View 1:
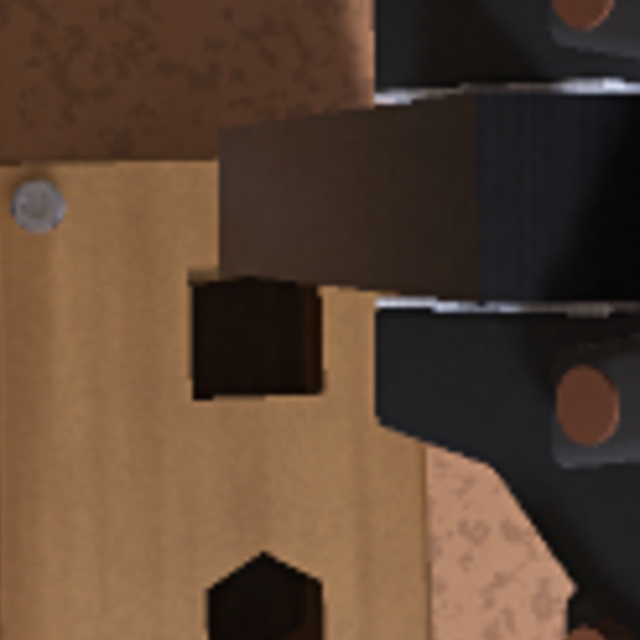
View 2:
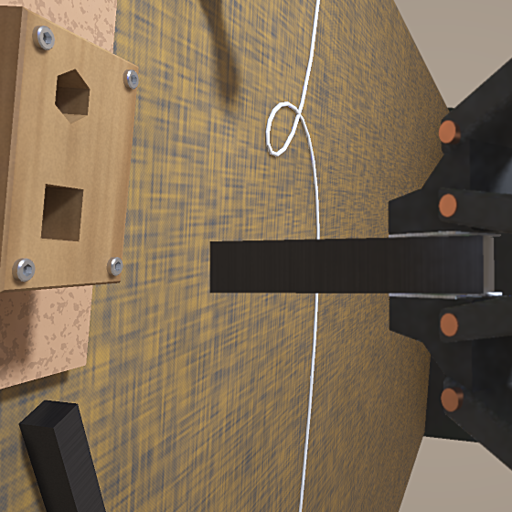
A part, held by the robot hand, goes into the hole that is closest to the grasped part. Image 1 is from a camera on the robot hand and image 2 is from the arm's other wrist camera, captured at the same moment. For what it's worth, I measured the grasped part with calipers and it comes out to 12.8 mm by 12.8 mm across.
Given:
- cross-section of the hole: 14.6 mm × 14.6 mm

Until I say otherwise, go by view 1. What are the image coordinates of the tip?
[288, 199]
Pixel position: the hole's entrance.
[256, 330]
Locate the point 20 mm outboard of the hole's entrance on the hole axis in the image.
[267, 323]
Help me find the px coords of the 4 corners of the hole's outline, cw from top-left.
[188, 267], [320, 262], [324, 393], [191, 400]
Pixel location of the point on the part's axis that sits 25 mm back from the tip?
[367, 198]
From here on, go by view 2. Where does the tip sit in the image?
[225, 267]
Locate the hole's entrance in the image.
[63, 213]
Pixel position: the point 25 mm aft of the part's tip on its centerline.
[312, 266]
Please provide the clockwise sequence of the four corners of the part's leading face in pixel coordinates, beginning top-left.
[209, 241], [239, 243], [239, 290], [209, 292]
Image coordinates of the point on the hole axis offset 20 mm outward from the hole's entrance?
[133, 219]
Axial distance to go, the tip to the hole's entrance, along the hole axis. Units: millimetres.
46.2 mm
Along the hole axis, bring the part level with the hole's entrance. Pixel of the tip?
[58, 251]
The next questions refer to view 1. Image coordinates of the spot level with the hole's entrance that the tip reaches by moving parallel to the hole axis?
[258, 239]
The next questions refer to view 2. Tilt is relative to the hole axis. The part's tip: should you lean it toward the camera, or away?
toward
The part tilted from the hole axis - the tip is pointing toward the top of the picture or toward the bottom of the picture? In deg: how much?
5 deg down
